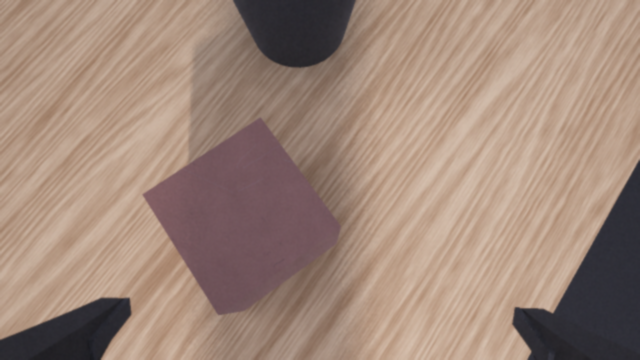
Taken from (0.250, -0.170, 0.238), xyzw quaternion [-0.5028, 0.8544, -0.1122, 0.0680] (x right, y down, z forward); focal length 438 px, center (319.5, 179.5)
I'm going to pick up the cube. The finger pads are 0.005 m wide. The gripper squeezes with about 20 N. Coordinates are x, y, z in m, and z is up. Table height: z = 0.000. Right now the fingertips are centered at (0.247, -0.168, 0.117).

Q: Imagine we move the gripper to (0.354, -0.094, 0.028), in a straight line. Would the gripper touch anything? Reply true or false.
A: true
